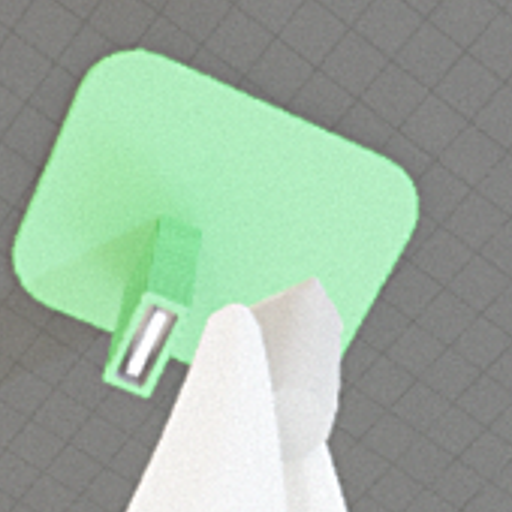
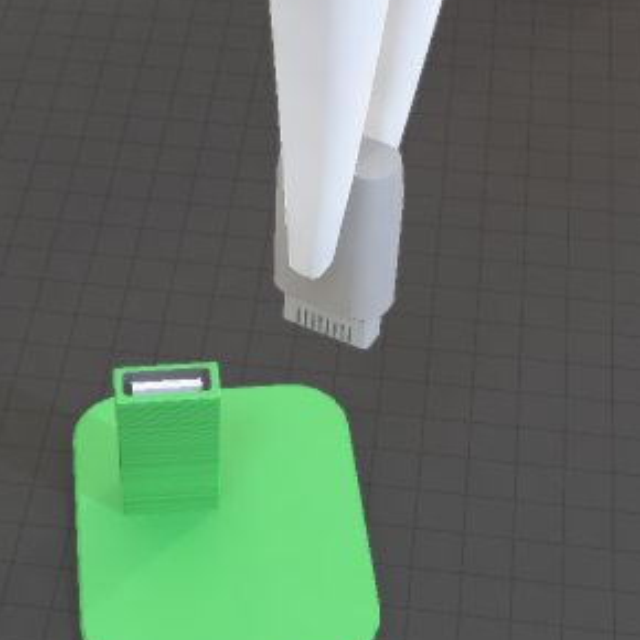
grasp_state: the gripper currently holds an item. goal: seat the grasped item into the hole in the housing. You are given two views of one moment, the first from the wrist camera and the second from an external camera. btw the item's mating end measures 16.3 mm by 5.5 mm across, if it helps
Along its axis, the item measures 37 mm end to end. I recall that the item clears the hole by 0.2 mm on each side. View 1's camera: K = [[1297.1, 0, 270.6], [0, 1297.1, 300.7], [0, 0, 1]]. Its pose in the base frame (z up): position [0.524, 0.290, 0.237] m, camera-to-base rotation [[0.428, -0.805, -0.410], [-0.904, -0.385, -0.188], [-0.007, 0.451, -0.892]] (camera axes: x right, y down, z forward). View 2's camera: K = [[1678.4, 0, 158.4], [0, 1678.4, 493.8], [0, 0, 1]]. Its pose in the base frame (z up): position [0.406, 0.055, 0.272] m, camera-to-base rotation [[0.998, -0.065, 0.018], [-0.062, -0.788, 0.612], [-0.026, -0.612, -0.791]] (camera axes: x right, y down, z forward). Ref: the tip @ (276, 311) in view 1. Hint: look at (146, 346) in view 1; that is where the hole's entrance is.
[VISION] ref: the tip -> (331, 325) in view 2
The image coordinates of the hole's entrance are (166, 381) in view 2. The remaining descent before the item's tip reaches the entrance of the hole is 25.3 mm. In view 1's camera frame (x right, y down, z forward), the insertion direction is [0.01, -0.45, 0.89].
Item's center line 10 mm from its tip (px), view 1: (271, 341)
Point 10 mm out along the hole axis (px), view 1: (140, 375)
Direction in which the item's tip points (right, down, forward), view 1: [0.07, -0.42, 0.90]
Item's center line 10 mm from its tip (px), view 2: (333, 280)
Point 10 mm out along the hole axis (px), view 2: (165, 344)
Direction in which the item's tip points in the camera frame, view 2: [0.03, 0.67, 0.75]
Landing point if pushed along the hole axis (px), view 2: (323, 421)
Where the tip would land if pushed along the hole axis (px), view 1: (277, 242)
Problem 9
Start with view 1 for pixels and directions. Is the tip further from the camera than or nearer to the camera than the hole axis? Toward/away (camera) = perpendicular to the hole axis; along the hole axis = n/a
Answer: Nearer
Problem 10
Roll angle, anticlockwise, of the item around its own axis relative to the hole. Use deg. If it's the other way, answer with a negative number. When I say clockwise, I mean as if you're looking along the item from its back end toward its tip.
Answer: -36
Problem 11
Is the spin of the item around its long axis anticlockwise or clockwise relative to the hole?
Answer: Clockwise
